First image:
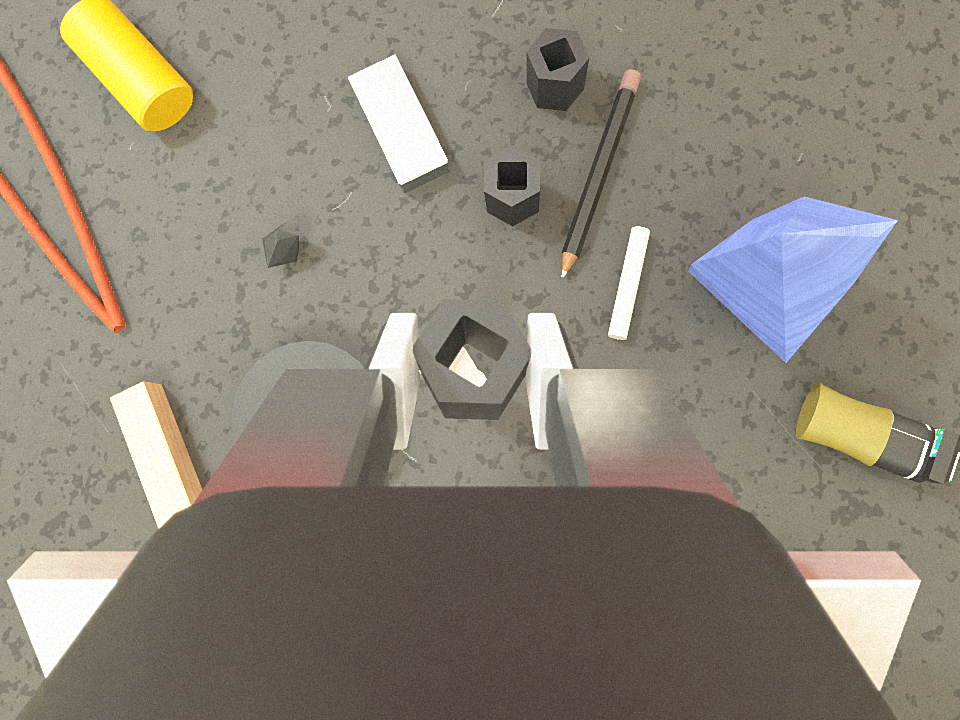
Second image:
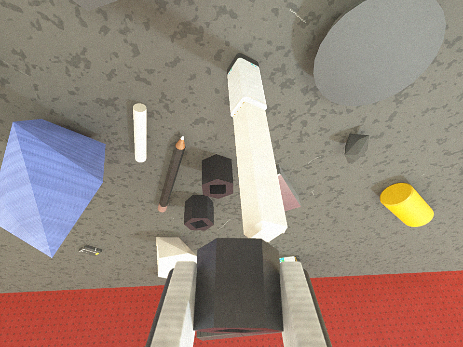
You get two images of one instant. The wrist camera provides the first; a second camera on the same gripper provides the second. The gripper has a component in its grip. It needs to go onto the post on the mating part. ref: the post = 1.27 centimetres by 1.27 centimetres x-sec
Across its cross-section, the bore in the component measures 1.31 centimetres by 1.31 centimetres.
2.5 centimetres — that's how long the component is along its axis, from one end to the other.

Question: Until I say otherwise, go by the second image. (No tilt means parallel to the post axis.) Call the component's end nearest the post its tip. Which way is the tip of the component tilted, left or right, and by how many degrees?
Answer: Right, 4.5 degrees
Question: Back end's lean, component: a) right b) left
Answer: b
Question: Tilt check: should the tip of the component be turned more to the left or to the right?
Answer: left
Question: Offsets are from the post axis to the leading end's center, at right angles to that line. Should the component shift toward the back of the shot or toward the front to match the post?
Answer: Toward the back
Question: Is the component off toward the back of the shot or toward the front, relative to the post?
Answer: Toward the front
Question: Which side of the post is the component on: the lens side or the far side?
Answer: the lens side
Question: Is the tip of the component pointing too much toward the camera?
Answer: Yes
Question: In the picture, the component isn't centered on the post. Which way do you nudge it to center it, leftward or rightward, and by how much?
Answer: Rightward, 10.7 mm
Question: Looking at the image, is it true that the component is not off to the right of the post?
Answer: Yes
